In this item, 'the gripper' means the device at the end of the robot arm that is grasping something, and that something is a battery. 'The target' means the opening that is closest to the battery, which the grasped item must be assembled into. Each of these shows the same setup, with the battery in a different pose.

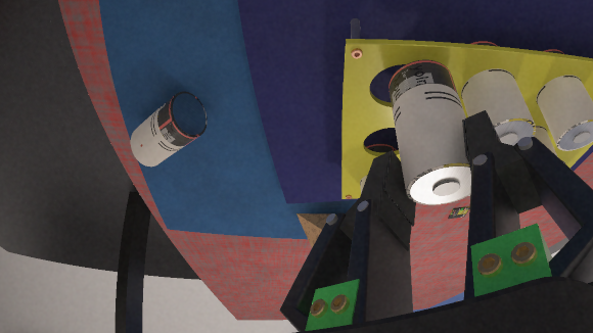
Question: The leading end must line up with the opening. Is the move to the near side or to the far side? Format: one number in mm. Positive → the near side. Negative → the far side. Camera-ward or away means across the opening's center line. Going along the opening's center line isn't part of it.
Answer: -6.4

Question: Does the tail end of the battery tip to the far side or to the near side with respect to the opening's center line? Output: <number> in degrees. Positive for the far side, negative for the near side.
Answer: -3

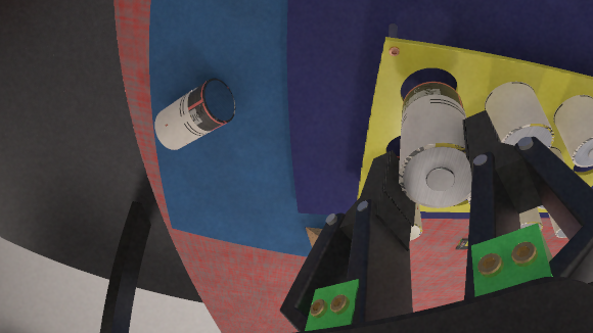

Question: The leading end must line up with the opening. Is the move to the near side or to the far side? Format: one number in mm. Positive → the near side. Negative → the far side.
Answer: -0.1

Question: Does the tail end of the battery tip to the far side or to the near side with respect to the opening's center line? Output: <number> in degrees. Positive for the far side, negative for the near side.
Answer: -17

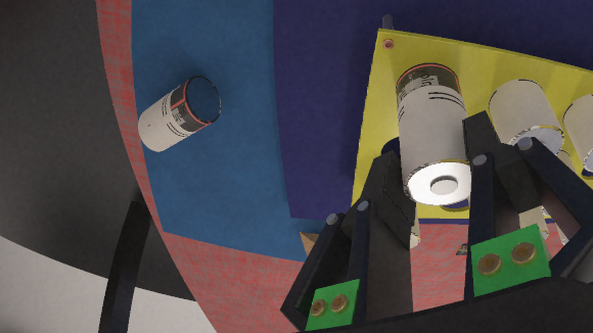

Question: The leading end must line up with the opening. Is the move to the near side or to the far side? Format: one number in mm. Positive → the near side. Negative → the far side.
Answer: 0.0

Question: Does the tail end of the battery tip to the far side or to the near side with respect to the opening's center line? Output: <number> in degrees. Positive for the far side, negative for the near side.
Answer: 0

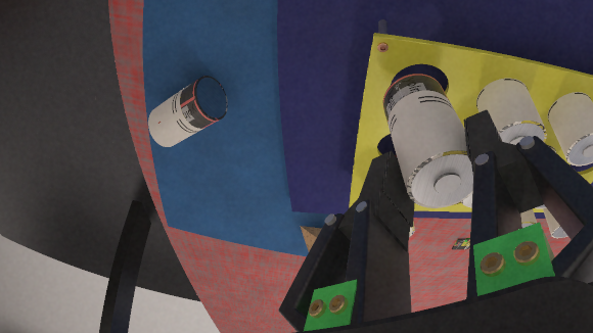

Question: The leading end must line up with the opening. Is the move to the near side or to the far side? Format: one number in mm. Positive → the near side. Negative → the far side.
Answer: -3.7

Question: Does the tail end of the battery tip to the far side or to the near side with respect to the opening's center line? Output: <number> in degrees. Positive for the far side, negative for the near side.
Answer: -7

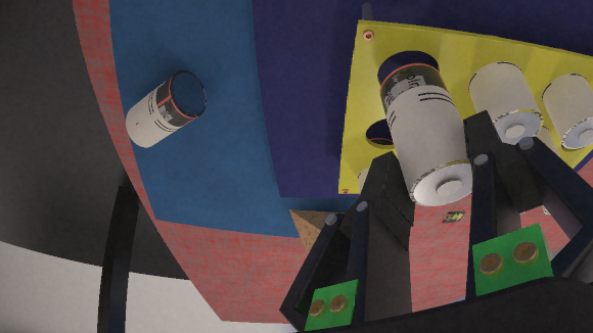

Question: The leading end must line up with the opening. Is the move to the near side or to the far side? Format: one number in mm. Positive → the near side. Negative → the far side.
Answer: 0.0

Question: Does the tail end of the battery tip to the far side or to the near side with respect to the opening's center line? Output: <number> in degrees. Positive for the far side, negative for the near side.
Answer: -2

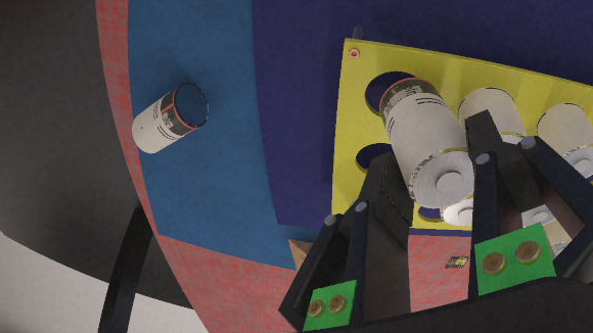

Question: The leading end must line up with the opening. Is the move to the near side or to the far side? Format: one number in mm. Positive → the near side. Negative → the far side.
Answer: 2.6

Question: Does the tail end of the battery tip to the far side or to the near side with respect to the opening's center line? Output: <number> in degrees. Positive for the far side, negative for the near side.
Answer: -8

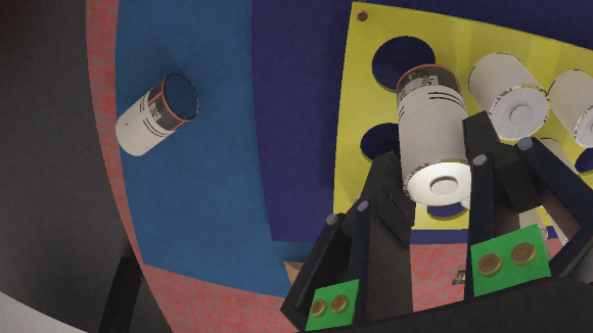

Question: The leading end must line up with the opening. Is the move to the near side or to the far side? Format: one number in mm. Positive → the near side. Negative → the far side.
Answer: 14.1

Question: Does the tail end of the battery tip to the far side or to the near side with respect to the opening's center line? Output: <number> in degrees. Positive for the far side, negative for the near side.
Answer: 9
